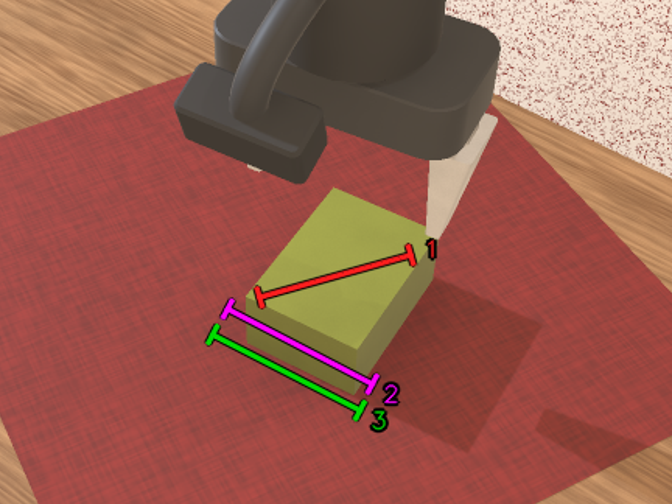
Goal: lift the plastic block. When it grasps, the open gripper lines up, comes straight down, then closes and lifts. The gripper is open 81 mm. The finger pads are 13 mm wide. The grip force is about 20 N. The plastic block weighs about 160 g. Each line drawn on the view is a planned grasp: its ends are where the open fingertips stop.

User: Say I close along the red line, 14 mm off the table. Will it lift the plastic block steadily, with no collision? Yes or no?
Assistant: No
